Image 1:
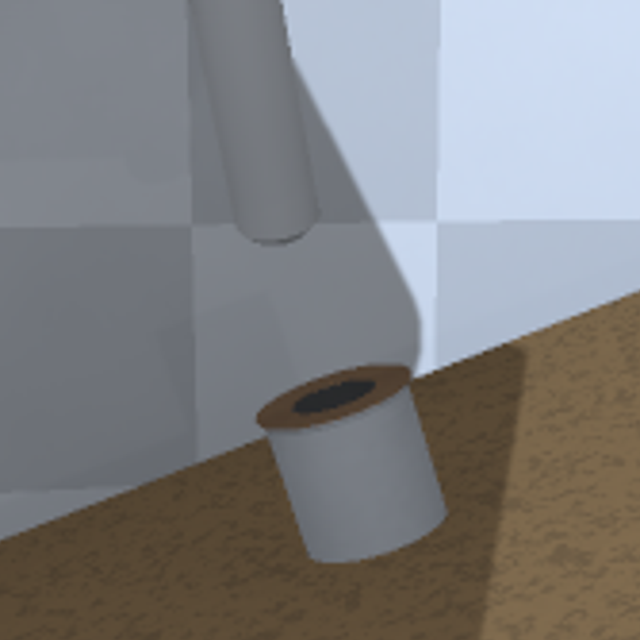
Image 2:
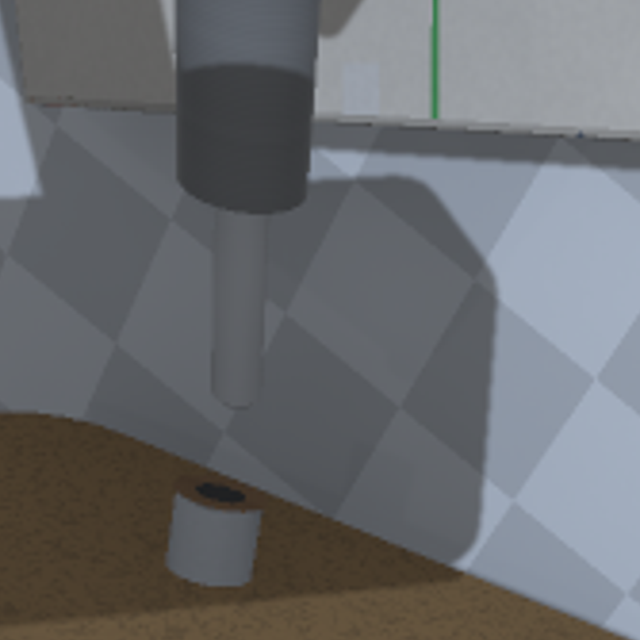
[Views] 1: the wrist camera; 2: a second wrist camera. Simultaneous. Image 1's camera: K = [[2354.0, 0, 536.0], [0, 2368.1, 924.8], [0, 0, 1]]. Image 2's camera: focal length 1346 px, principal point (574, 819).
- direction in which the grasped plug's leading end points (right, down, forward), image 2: [-0.21, 0.65, 0.73]
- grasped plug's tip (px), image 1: (279, 230)
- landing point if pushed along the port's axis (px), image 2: (221, 493)
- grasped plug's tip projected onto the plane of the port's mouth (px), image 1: (333, 396)

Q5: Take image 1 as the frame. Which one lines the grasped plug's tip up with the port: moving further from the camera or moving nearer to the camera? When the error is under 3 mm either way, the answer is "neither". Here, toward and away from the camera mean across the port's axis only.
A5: neither
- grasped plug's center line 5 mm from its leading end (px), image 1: (260, 129)
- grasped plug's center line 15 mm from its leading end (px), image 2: (241, 222)
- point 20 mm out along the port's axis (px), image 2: (258, 251)
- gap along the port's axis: 8 mm
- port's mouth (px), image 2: (220, 493)
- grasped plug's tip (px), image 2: (236, 399)

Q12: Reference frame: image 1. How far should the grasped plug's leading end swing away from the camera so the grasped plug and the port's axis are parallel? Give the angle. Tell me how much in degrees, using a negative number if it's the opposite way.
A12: -17

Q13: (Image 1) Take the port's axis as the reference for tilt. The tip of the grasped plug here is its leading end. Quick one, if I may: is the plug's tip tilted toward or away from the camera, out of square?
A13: Away

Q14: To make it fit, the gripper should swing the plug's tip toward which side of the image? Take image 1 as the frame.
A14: Right

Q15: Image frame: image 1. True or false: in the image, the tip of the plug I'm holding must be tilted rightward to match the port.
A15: True
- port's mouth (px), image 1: (333, 396)
